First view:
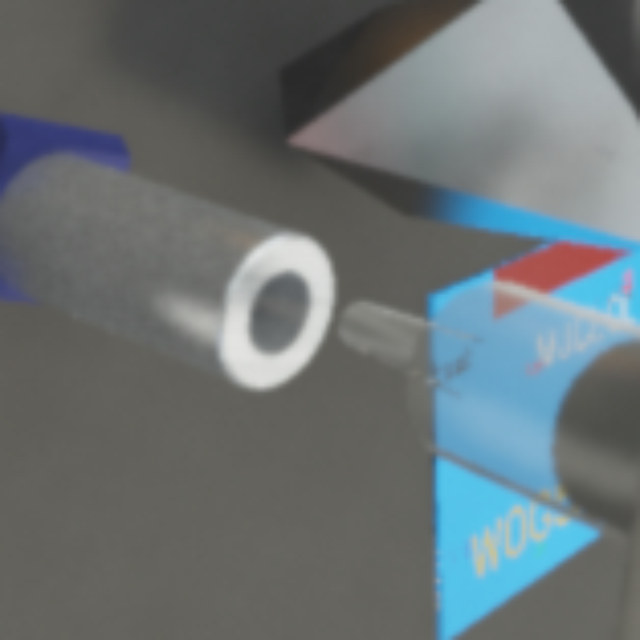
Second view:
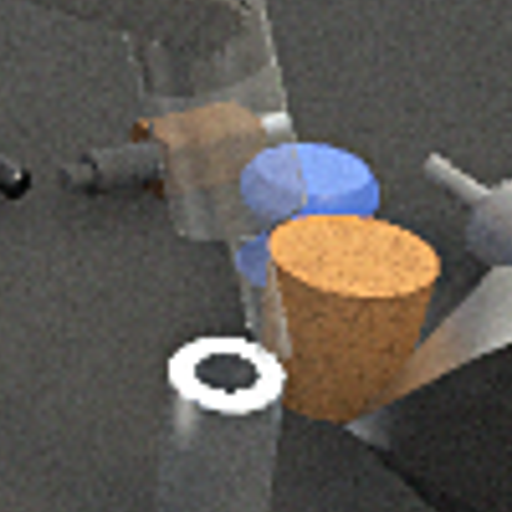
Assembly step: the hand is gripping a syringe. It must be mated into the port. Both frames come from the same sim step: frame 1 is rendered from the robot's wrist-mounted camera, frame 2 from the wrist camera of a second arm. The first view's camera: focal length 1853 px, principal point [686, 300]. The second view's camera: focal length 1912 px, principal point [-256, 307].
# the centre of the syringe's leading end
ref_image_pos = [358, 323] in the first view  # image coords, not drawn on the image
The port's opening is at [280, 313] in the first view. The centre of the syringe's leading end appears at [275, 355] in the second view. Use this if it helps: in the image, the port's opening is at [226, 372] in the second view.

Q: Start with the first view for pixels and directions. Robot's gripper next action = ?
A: Tilt the syringe's back end 19 degrees further from the camera, pivoting on its leading end. Move the syringe 1.8 mm toward the bottom of the picture and 5.8 mm nearer to the camera. Then push it straight in.
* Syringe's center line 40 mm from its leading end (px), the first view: [611, 424]
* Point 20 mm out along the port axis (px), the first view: [441, 375]
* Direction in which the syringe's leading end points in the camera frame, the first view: [-0.66, -0.20, 0.73]
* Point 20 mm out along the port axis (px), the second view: [240, 254]
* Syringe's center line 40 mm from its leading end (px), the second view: [209, 84]
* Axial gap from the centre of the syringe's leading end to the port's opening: 4.8 mm
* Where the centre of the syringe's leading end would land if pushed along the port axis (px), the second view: [271, 382]
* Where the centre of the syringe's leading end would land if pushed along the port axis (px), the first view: [321, 309]
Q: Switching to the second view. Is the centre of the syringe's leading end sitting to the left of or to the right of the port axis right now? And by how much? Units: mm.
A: Right, 6.0 mm
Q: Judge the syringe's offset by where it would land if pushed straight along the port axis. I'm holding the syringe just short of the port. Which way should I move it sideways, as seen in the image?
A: Left.
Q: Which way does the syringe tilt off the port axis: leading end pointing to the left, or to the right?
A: Right
